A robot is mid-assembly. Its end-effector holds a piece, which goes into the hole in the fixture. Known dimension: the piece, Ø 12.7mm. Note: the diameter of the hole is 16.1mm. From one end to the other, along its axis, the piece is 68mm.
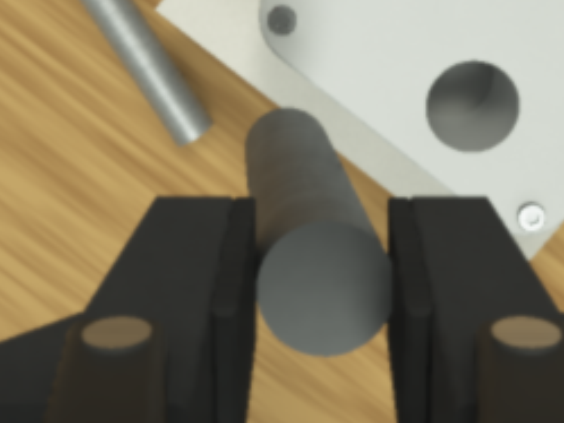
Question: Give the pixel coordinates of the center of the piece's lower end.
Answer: (287, 149)

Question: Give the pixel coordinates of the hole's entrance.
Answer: (472, 107)

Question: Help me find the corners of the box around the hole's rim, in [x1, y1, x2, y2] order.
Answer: [425, 60, 520, 152]

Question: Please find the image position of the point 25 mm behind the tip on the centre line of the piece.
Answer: (297, 186)

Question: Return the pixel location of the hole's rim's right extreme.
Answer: (520, 106)

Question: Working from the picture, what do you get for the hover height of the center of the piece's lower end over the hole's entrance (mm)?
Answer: 24.4

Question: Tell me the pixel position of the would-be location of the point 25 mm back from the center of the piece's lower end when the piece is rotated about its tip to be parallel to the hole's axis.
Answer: (286, 201)

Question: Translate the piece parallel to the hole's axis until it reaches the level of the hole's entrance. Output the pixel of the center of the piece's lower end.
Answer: (287, 111)

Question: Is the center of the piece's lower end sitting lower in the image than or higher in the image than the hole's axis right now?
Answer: Lower

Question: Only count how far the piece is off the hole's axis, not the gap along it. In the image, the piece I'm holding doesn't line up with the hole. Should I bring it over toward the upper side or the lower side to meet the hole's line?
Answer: upper

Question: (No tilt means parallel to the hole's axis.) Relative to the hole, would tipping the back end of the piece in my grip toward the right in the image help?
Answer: No

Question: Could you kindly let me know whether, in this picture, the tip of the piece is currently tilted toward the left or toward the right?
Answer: The tip is tilted toward the left.

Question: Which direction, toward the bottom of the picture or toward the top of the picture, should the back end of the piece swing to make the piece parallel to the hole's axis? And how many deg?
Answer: 4° down

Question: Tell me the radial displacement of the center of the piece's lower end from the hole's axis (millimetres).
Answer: 31.4

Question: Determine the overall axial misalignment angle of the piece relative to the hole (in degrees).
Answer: 5
